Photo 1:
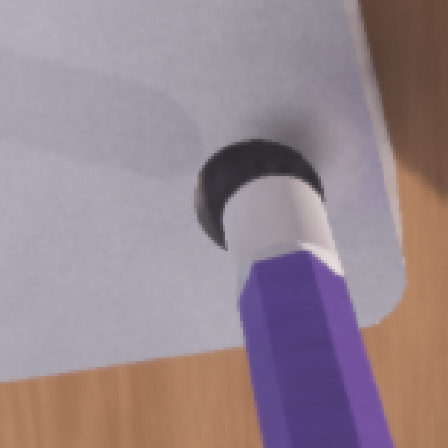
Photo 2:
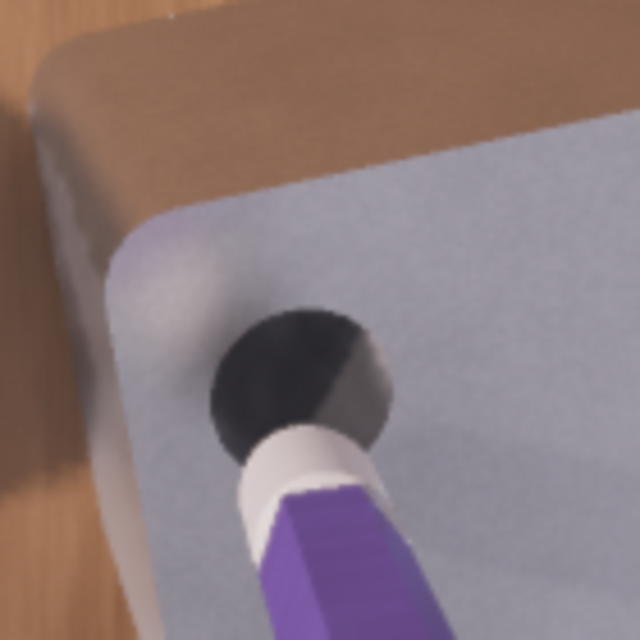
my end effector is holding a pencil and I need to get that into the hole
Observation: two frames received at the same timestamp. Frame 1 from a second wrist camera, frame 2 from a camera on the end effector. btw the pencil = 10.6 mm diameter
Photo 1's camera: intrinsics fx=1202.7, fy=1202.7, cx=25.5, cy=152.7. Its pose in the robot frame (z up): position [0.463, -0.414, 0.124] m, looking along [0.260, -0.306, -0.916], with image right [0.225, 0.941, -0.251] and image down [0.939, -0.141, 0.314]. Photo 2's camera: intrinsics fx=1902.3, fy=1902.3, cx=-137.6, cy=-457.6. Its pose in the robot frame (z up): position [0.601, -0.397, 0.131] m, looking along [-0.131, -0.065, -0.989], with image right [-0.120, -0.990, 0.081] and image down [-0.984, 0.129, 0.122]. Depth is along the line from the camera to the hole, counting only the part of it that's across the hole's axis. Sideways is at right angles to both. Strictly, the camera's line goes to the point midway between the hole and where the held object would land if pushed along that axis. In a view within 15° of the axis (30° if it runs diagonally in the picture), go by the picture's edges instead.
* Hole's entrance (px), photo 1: [258, 200]
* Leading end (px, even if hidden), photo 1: [271, 211]
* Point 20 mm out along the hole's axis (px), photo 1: [243, 270]
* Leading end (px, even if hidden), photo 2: [310, 496]
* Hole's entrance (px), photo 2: [302, 396]
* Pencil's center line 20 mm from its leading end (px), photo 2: [348, 598]
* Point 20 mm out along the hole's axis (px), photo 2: [391, 559]
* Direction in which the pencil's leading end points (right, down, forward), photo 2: [0.11, 0.16, 0.98]
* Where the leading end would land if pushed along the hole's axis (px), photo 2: [273, 424]
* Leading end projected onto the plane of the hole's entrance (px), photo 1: [276, 181]

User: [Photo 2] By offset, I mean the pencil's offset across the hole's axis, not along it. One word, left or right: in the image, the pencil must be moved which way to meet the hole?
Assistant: right

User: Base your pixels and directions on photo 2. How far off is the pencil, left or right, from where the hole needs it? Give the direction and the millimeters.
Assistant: 3.0 mm left

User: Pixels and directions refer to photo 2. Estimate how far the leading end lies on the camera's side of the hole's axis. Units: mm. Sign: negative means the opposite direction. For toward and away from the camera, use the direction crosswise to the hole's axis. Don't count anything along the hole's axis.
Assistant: -1.0

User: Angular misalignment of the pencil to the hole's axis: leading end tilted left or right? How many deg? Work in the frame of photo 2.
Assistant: Right, 2°

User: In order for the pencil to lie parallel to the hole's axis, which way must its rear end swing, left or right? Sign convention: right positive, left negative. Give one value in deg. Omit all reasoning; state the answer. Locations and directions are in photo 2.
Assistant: 2

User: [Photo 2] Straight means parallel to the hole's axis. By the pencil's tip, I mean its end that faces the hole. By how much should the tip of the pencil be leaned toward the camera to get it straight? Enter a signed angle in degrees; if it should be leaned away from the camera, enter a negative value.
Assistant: 20°

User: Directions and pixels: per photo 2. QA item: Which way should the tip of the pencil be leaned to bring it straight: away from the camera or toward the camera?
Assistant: The tip should be leaned 20° toward the camera.
